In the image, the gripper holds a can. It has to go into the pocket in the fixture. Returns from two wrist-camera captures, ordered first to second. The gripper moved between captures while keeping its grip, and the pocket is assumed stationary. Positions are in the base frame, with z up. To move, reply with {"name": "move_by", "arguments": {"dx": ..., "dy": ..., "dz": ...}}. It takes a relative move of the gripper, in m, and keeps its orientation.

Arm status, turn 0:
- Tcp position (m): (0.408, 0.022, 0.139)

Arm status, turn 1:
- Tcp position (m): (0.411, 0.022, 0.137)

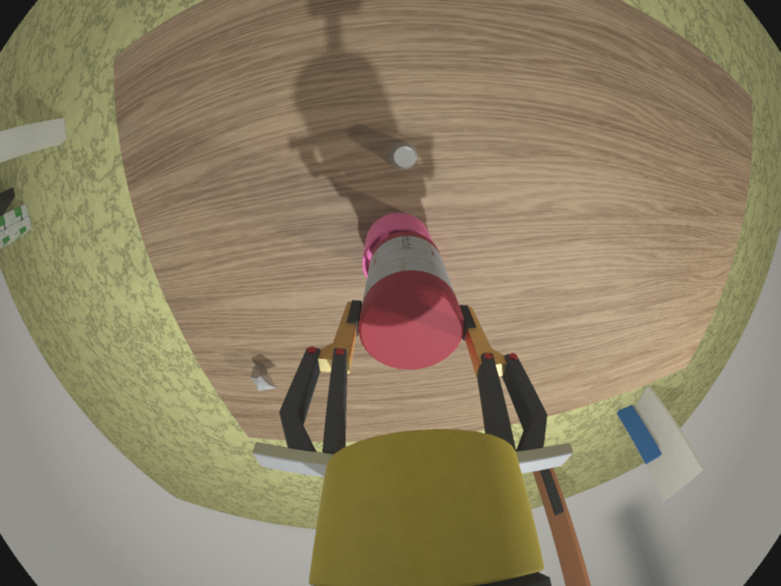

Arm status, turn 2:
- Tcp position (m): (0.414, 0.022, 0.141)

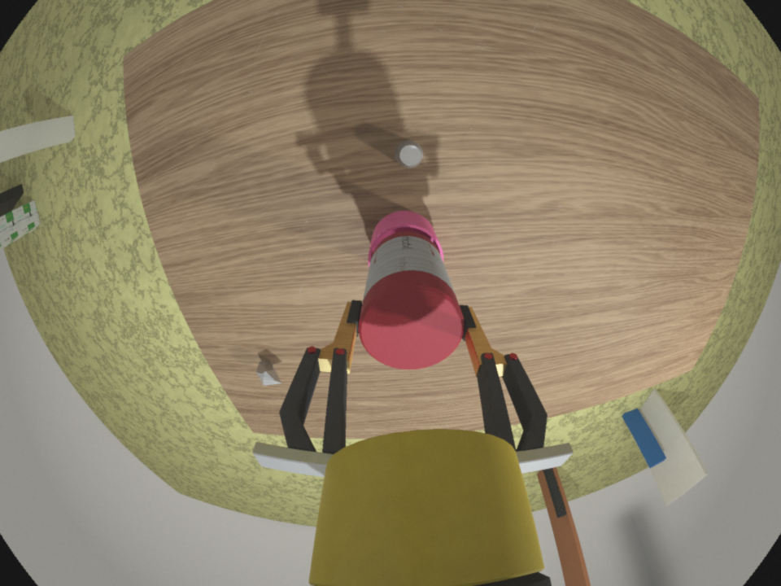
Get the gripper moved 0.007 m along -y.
{"name": "move_by", "arguments": {"dx": 0.000, "dy": -0.007, "dz": 0.000}}
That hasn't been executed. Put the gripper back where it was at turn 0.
{"name": "move_by", "arguments": {"dx": -0.006, "dy": 0.000, "dz": -0.002}}
